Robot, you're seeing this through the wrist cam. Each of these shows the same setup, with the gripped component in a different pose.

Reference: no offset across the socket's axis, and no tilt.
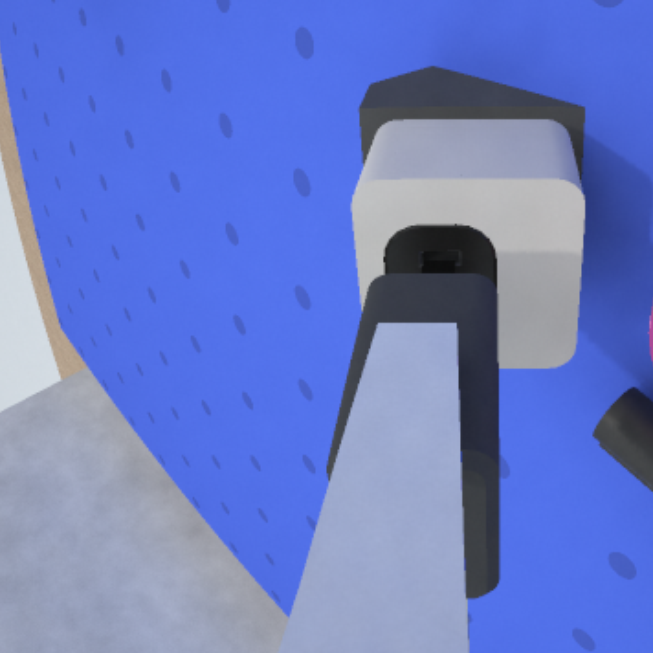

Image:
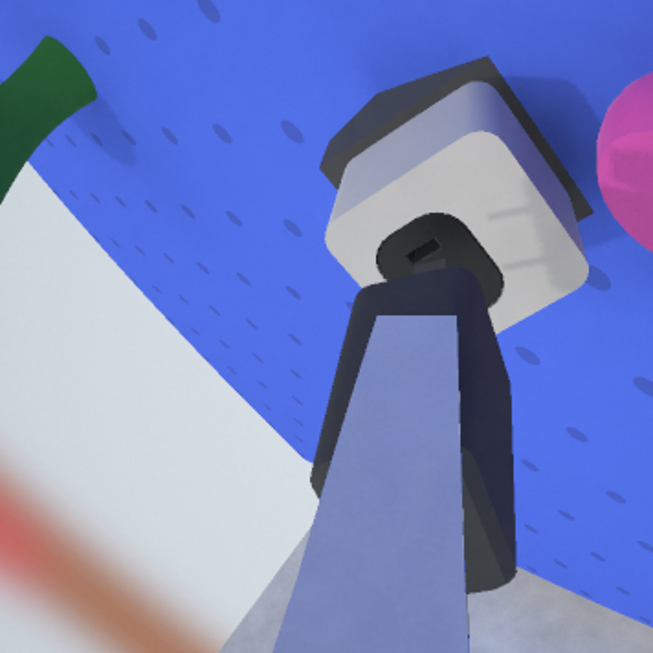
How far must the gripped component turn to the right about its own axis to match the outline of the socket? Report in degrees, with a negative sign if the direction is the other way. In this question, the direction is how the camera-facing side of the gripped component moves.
-19

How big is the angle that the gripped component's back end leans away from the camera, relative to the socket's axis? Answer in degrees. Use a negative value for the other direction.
-1

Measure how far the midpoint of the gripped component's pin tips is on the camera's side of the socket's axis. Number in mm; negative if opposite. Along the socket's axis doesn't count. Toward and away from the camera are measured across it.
5.2

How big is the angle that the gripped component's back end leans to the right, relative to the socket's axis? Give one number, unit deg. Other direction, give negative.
-2

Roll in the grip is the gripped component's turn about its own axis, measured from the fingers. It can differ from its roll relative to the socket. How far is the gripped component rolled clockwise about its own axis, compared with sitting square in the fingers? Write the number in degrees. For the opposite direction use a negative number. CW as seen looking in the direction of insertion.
-14

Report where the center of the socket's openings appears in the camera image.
[440, 272]

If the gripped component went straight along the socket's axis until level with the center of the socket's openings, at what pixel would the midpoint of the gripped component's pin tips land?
[441, 252]
